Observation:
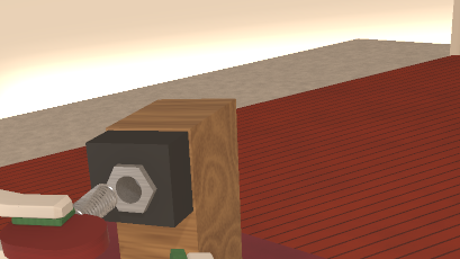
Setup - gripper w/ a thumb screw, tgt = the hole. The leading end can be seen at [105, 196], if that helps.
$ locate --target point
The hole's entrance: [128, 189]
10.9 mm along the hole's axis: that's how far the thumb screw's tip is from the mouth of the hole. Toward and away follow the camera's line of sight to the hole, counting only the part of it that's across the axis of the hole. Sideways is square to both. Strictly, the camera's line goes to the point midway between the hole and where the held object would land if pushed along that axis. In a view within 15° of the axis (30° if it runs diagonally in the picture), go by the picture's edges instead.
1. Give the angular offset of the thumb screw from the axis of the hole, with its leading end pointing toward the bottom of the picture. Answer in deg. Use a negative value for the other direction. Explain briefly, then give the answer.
Leading end at [105, 196]
30 mm back along its center line: [58, 234]
If it were straight, that would be at [59, 228]
The difference has a component of 4.3 px toward the bottom of the picture
At about 3.17 px/mm, that's 4.3 / 3.17 = 1.4 mm
Its rear end leans asin(1.4 / 30) = 3° that way, so its leading end points toward the top of the picture
=> -3
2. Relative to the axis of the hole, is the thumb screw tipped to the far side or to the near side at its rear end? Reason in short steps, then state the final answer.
If it were straight, the thumb screw would be seen about 36° from end-on
It's seen about 40° from end-on
Its rear end leans 40 - 36 = 4° to the far side, so its leading end points to the near side
=> Far side
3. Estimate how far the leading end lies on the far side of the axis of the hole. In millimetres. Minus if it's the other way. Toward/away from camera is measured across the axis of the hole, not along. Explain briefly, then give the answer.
Leading end at [105, 196], hole at [128, 189]
Gap along the axis ≈ 10.9 mm
Pushed straight in, it lands at [120, 186]
Its miss has a component of 4.1 px to the far side
Scale that way ≈ 2.32 px/mm
Offset = 4.1 / 2.32 = 1.8 mm
=> 1.8
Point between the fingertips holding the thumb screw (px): [70, 229]
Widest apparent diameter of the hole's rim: 29 px
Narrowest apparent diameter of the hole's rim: 24 px
